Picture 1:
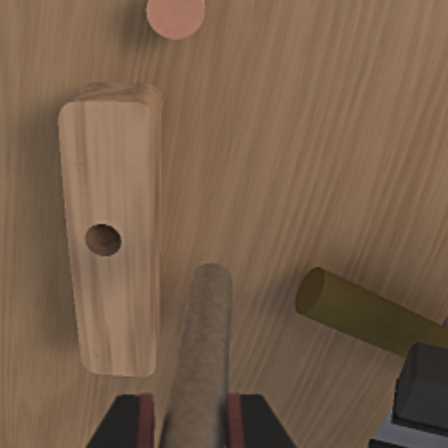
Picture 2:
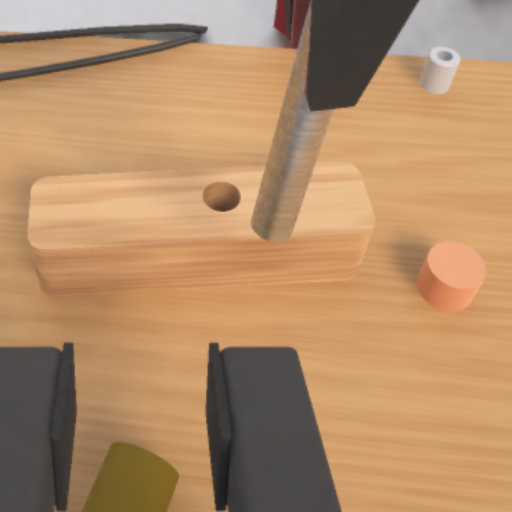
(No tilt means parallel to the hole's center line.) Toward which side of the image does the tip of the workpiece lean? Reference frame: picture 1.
Right

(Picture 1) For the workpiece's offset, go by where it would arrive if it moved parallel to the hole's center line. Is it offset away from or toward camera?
Toward

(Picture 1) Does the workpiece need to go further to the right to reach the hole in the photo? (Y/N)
N

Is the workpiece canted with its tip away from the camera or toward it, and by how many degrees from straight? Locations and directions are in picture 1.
Tip away from the camera, 5.4°

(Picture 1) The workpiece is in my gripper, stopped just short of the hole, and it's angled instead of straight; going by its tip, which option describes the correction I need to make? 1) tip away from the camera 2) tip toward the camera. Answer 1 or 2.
2

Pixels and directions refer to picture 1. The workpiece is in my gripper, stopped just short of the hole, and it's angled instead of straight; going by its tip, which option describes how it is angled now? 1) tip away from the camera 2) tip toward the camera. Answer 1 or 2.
1
